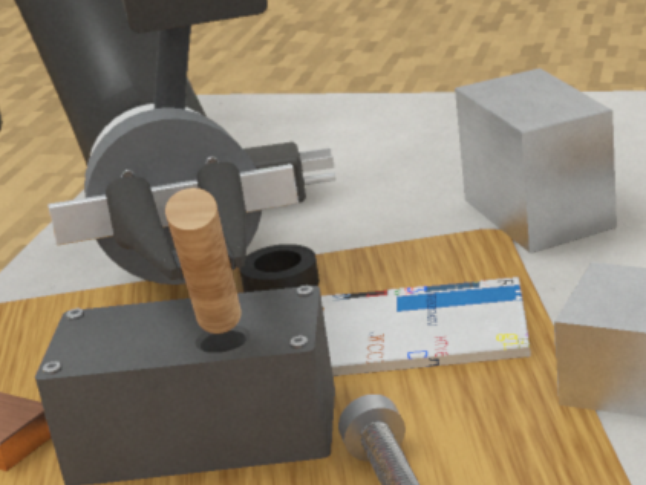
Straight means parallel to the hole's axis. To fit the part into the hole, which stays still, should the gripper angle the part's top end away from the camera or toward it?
Angle the top end 32 degrees away from the camera.
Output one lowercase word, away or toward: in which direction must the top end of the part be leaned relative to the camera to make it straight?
away
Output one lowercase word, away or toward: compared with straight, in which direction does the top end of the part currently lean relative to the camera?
toward
